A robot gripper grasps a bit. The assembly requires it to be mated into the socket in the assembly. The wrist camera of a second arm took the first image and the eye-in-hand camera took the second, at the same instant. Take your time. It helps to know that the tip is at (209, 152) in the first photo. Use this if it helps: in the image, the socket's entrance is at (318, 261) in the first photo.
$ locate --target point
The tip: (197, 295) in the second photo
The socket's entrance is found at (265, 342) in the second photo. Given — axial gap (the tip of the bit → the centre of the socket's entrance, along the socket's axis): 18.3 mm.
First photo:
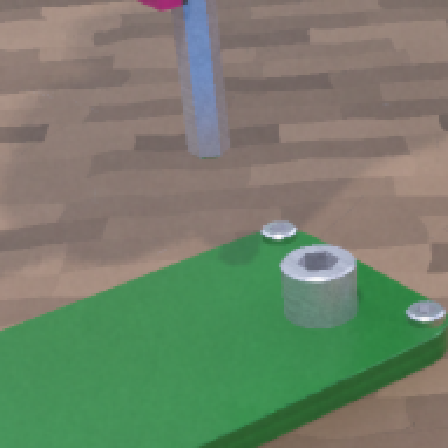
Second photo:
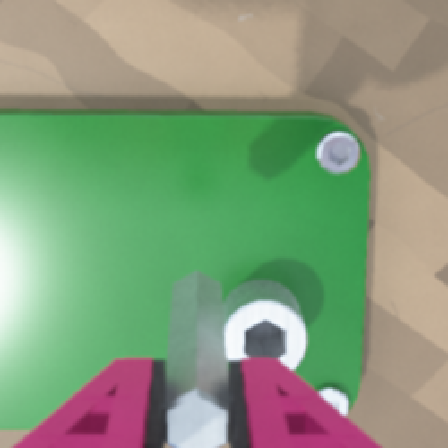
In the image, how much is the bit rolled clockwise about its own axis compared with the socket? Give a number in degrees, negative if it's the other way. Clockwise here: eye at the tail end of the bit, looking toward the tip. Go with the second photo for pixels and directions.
0

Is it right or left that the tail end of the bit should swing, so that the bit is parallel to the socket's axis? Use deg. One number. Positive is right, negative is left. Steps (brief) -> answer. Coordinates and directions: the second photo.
Tip at (197, 295)
30 mm back along its center line: (197, 416)
If it were straight, that would be at (197, 416)
The difference has a component of 0.0 px right
At about 10.7 px/mm, that's 0.0 / 10.7 = 0.0 mm
Its tail end leans asin(0.0 / 30) = 0° that way
=> 0

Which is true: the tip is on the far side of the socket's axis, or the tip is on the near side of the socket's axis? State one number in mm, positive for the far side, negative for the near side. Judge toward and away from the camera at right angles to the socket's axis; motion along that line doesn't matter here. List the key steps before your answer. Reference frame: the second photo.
The second photo: tip at (197, 295), socket at (265, 342)
The first photo: tip at (209, 152), socket at (318, 261)
Let g be the gap along the axis, d the offset away from the second photo's camera, and s the offset to the right in the second photo
s ≈ -8.7 mm
In the second photo it looks -7.2 mm out along the axis: 0.42 g + 0.9 d + 0.07 s = -7.2
In the first photo it looks 18.9 mm out along the axis: 0.89 g - 0.34 d + 0.31 s = 18.9
Solving: g = 18.2 mm, d = -15.8 mm
=> -15.8

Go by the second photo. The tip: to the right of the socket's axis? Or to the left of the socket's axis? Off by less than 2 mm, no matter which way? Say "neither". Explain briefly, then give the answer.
Tip at (197, 295), socket at (265, 342)
Gap along the axis ≈ 18.3 mm
Pushed straight in, it lands at (197, 249)
Its miss has a component of 57.8 px left
Scale that way ≈ 6.63 px/mm
Offset = 57.8 / 6.63 = 8.7 mm
=> Left

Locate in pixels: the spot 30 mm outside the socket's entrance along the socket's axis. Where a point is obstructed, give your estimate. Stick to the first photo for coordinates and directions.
(308, 89)

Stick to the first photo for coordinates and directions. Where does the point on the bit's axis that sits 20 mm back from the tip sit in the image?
(196, 31)

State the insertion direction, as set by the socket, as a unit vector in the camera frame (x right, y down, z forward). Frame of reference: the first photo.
[0.05, 0.77, 0.64]

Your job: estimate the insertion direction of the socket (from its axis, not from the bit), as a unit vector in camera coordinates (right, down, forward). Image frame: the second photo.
[0.00, -0.18, 0.98]

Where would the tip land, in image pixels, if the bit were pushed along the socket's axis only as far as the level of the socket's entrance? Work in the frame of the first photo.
(219, 251)
